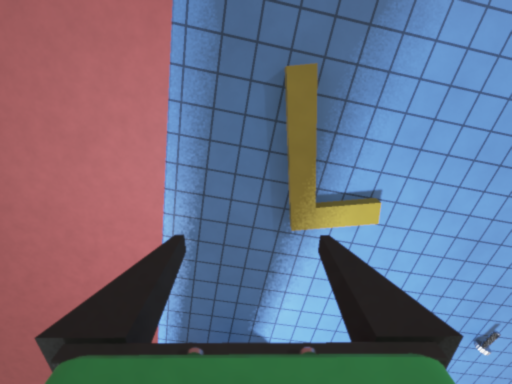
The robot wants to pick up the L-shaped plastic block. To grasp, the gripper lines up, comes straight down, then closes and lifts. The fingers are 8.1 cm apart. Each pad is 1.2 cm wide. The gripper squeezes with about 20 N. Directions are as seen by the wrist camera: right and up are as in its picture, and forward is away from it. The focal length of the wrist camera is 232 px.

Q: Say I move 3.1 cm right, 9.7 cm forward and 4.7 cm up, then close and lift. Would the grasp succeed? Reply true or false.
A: true
